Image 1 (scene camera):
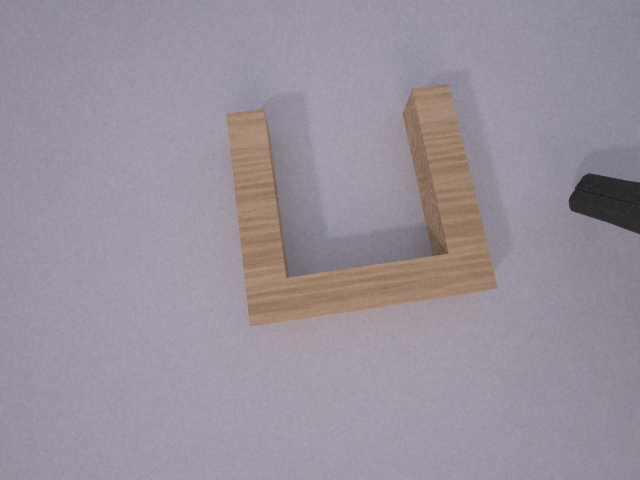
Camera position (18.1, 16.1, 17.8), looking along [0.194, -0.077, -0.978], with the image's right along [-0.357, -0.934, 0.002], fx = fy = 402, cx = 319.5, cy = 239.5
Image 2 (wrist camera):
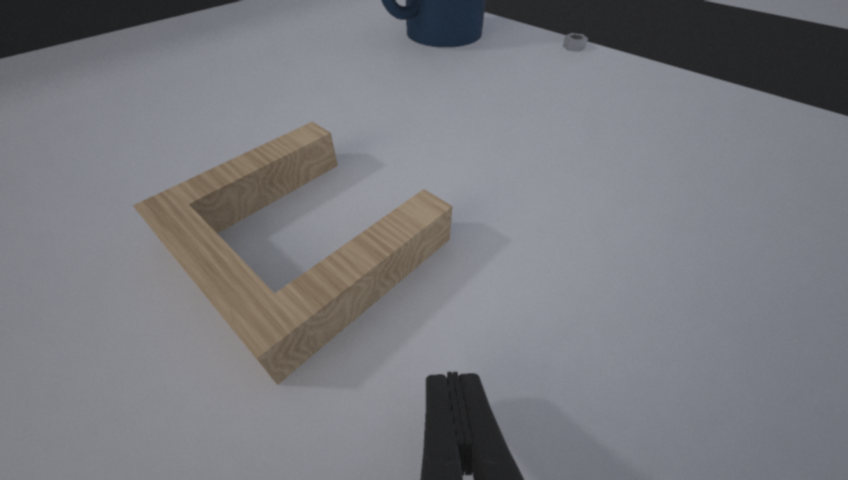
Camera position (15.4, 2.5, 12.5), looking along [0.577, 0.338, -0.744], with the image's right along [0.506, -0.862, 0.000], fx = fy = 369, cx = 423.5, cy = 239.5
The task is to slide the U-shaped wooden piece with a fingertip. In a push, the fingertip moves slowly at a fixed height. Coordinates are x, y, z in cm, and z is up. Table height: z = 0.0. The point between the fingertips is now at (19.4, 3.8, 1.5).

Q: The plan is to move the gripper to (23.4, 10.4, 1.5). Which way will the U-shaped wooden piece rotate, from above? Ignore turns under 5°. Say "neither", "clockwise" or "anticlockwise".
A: anticlockwise

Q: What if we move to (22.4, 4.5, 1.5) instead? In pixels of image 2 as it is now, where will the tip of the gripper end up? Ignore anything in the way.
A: (475, 302)

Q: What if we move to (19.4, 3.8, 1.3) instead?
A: (451, 386)
